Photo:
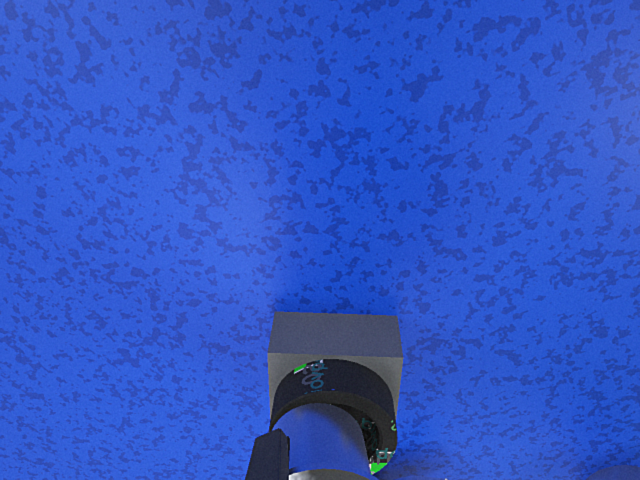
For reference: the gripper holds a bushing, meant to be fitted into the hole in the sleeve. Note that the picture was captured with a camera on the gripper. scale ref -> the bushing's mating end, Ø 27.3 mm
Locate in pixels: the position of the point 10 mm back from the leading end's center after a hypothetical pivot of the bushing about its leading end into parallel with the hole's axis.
(314, 476)

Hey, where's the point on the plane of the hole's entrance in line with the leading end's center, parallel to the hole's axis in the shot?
(316, 436)

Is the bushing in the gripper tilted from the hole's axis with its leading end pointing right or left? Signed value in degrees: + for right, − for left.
-5

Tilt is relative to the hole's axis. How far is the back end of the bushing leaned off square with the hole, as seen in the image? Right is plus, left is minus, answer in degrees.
5°

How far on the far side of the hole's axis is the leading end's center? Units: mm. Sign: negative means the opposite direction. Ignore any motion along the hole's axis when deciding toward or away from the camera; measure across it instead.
-1.6

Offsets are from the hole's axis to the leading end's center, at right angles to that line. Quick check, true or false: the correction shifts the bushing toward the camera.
False

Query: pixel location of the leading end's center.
(316, 445)

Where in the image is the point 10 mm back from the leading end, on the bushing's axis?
(317, 470)

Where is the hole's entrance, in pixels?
(332, 440)

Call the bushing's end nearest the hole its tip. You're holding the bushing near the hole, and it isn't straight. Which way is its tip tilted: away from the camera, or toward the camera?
away

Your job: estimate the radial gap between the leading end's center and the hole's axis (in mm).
4.9 mm
